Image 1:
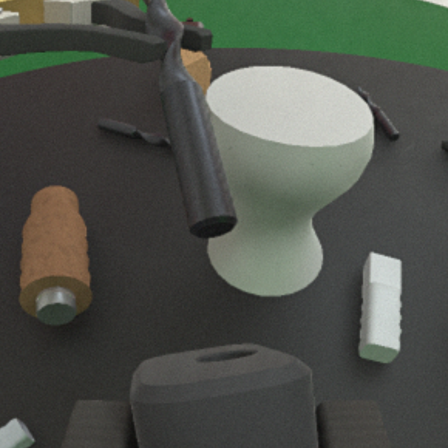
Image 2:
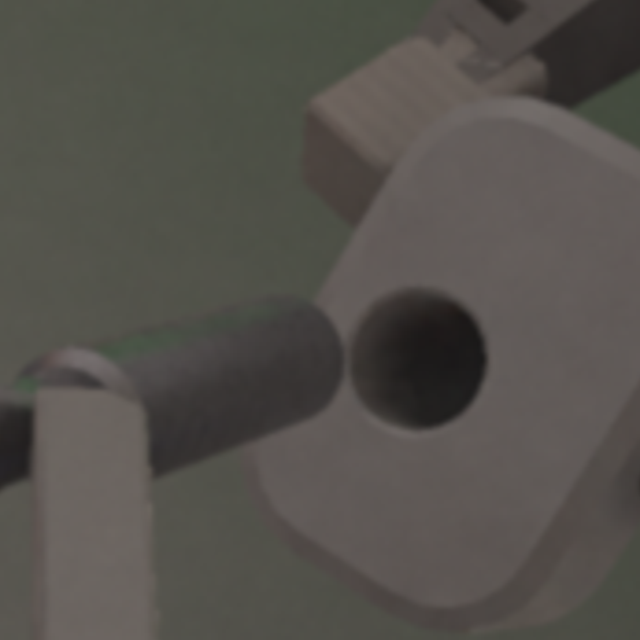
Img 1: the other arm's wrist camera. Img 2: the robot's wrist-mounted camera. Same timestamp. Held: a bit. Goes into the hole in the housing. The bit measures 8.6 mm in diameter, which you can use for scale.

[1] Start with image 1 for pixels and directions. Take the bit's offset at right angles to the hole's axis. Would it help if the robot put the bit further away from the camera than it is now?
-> No
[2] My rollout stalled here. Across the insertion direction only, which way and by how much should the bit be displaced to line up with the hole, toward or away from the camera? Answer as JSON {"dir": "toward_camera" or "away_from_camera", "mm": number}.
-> {"dir": "toward_camera", "mm": 2.9}
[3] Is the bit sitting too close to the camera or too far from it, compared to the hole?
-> Too far
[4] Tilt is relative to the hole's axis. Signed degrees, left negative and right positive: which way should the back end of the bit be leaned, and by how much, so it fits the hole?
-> +5°
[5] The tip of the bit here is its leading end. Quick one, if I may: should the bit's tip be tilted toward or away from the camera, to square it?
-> Away
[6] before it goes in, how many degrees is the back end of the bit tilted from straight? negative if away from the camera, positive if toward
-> -11°
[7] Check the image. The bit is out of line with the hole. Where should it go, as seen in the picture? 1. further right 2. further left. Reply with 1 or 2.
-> 2
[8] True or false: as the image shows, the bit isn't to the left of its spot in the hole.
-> True
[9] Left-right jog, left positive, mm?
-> 1.1 mm
